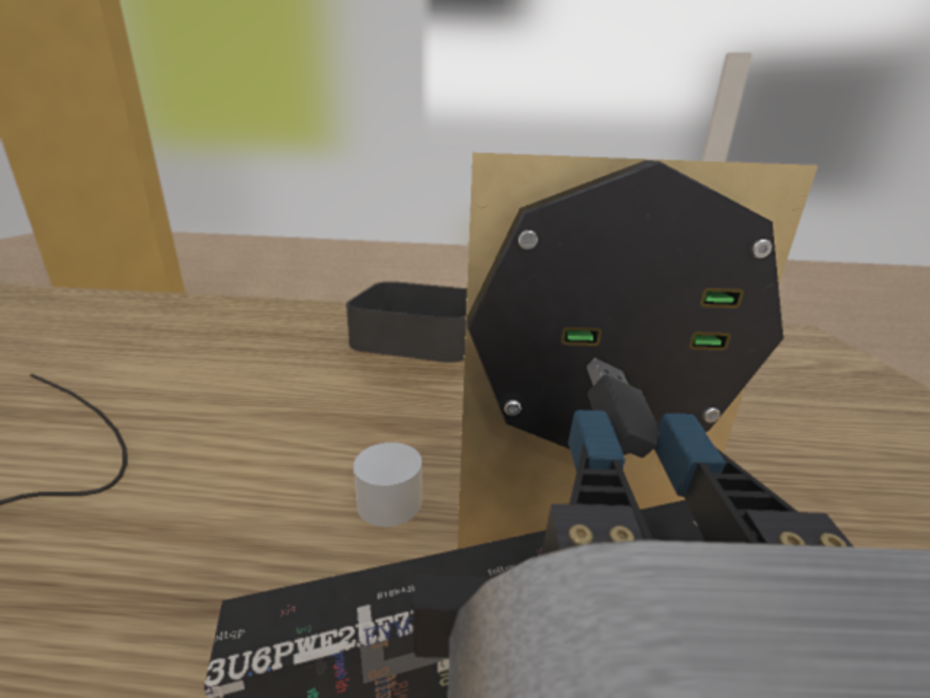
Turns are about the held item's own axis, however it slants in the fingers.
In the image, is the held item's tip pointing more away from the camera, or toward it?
Away
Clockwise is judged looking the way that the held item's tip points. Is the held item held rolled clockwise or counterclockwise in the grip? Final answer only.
Clockwise
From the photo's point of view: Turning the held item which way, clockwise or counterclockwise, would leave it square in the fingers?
Counterclockwise
